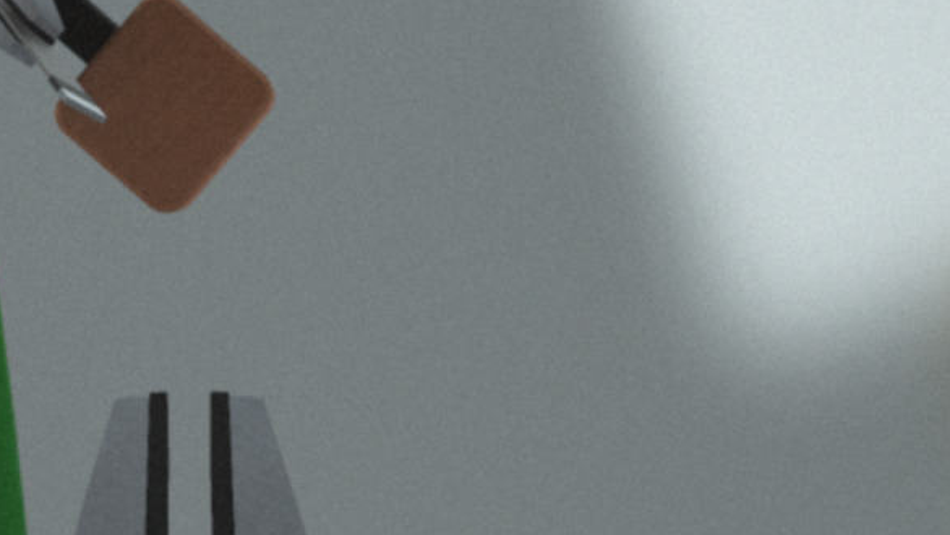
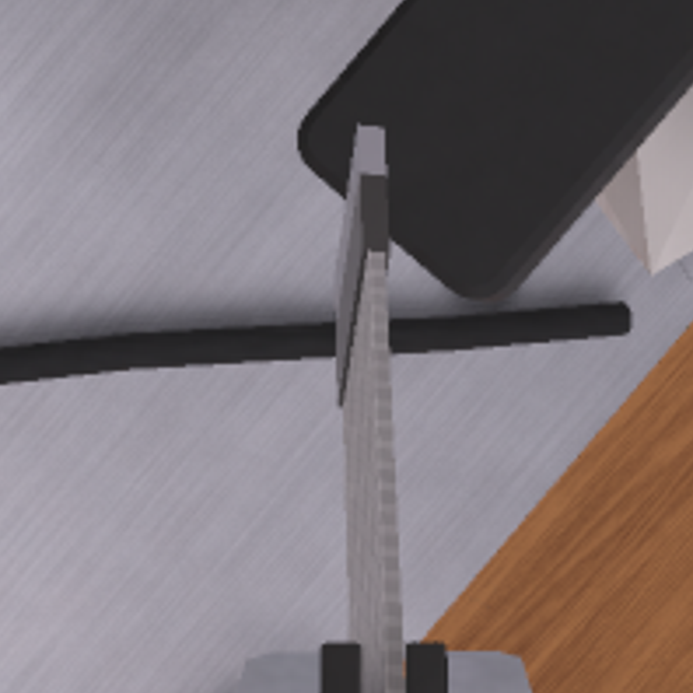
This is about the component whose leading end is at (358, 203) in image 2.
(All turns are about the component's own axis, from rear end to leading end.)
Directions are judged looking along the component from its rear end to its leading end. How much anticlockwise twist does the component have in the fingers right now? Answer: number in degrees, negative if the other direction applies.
-8

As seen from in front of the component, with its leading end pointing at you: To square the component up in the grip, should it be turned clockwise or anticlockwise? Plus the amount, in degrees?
clockwise, 8°

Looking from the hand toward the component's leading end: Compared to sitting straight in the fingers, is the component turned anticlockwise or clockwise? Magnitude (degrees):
clockwise, 8°

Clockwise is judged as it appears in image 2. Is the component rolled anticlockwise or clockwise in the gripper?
clockwise
